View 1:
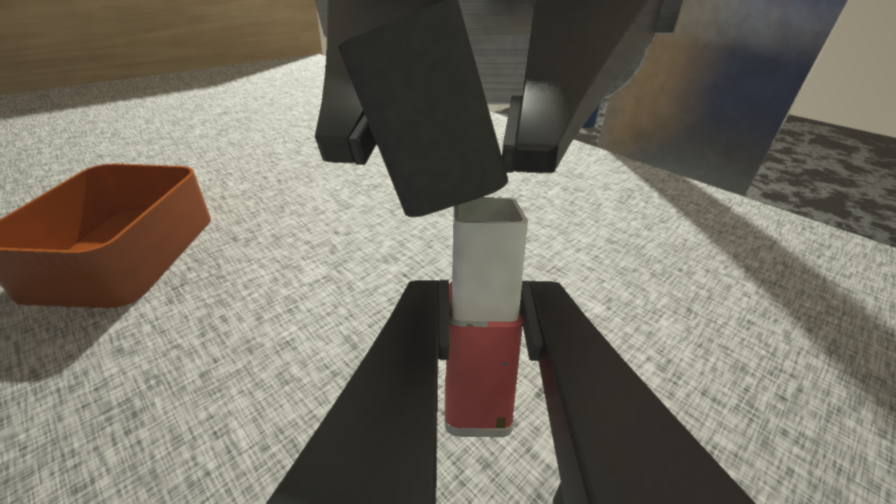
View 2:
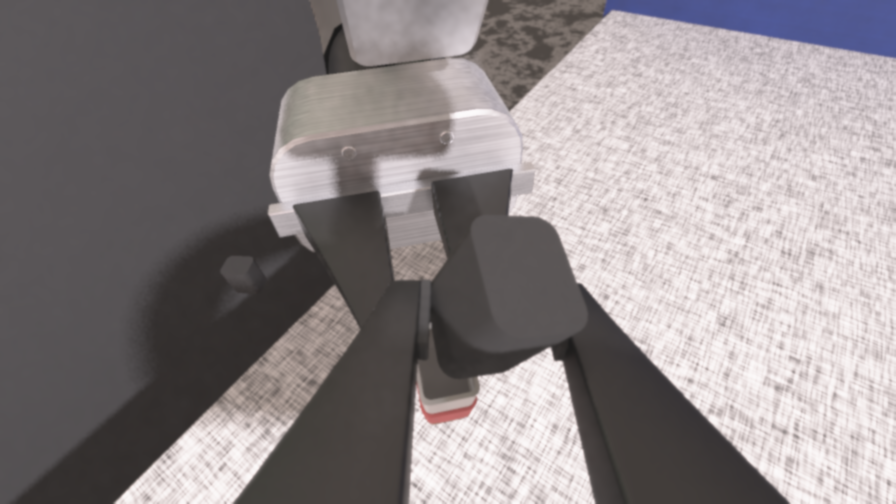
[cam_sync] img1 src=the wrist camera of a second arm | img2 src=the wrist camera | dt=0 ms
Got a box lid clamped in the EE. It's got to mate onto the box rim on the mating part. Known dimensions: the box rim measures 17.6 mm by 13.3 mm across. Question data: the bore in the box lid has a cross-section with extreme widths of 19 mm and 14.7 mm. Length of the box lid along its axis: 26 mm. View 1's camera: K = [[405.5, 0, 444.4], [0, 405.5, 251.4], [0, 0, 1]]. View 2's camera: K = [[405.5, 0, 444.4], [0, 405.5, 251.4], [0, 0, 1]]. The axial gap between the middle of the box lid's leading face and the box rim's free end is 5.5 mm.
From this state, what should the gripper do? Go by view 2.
Tilt the box lid's tail end 19° left and 5° down in the image, pivoting on its leading end. Move the box lid 5 mm left and 6 mm down in the image. Then guide it straight on.

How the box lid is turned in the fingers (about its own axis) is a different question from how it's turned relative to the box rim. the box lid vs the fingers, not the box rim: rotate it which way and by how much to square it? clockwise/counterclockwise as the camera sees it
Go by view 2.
clockwise, 12°

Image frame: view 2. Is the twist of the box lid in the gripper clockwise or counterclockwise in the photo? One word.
counterclockwise

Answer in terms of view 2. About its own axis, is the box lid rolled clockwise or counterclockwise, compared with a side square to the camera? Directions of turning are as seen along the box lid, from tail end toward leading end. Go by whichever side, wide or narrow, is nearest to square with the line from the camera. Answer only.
clockwise
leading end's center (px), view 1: (455, 187)
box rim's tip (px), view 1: (488, 208)
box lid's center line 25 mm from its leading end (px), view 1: (405, 38)
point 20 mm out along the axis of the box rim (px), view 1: (494, 100)
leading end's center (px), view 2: (469, 325)
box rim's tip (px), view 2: (444, 360)
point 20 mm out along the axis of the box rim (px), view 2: (444, 338)
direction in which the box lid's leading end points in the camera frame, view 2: [-0.33, 0.49, 0.81]
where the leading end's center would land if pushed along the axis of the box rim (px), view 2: (467, 332)
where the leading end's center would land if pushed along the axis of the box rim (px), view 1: (454, 216)

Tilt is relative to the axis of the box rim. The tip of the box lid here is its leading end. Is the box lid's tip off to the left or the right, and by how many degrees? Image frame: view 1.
The right, 20°
